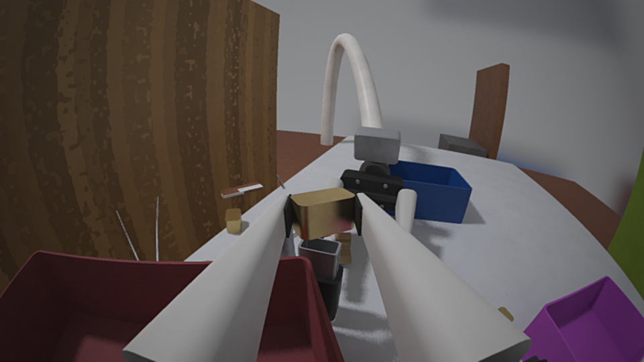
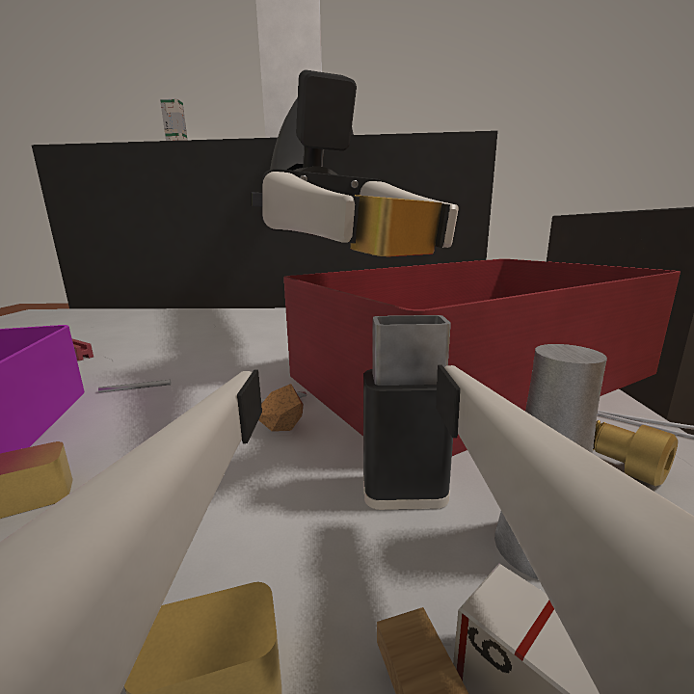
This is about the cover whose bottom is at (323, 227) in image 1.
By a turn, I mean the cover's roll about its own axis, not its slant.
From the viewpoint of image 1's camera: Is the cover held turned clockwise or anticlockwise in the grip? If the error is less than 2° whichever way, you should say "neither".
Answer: Anticlockwise
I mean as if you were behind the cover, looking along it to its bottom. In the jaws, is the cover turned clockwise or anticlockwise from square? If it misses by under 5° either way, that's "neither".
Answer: Anticlockwise
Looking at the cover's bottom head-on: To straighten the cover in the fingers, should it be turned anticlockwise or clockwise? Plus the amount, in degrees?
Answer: 24° anticlockwise
